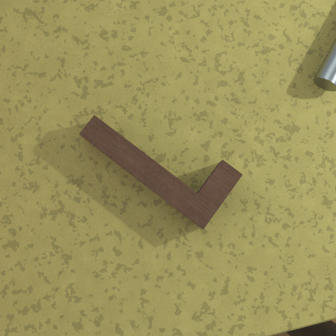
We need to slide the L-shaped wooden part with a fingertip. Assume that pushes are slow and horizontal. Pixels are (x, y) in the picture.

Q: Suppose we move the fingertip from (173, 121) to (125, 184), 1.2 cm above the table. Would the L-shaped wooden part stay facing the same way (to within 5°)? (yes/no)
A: no
